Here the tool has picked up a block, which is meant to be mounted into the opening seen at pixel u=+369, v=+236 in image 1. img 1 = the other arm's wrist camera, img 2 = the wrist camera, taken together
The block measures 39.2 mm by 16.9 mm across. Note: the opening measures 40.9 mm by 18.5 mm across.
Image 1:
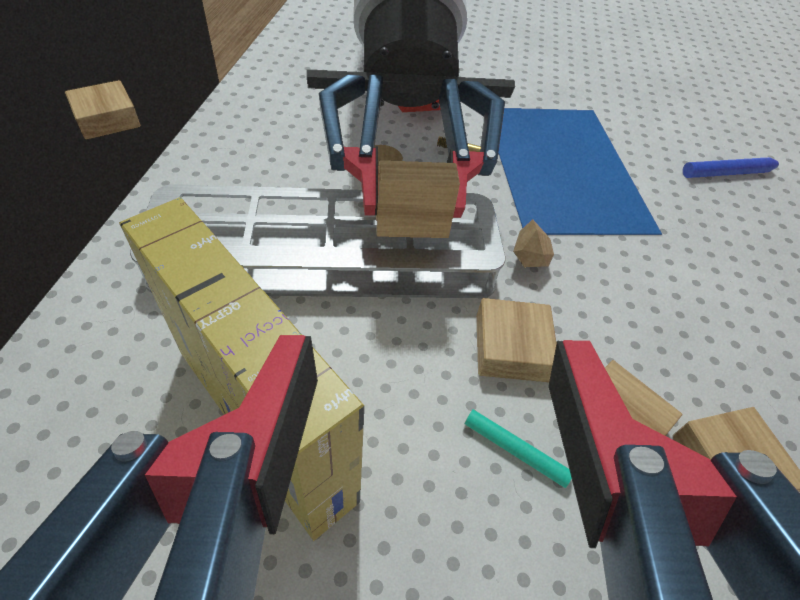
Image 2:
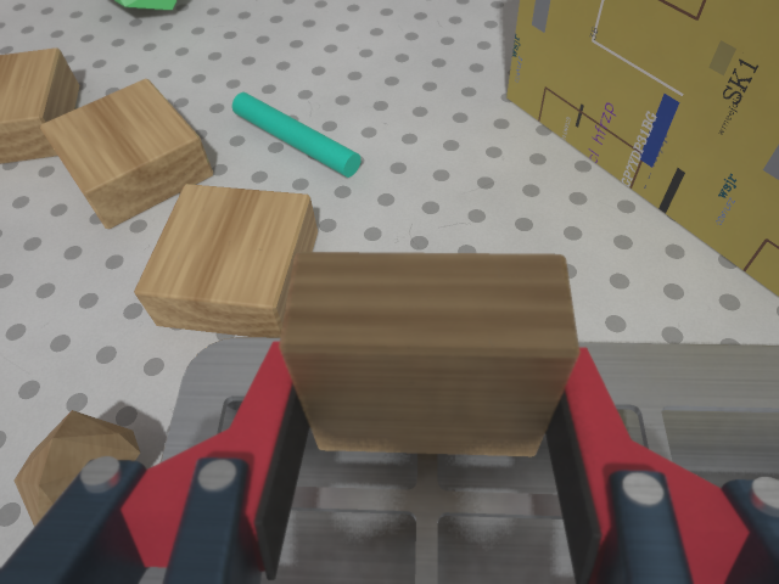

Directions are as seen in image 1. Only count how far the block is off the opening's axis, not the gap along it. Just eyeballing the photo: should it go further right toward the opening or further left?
It should go further left.
